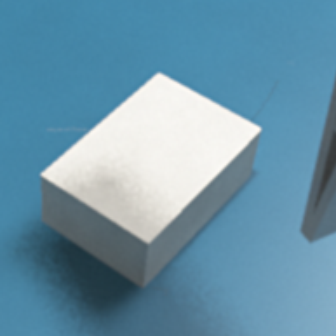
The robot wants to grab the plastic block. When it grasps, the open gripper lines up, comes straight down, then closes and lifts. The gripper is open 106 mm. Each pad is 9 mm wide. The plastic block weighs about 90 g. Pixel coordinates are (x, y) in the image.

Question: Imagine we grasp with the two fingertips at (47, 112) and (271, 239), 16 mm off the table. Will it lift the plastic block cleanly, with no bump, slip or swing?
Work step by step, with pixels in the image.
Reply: Way in: clear.
The fingers overlap it by 11 mm from their tips.
Width at the pads: 49 mm
Once gripped, the pads press on it head-on.
Weight: about 90 g
Center of mass: (151, 175), 1 mm horizontally from the middle of where it's gripped
The pads can hold that.
Answer: Yes
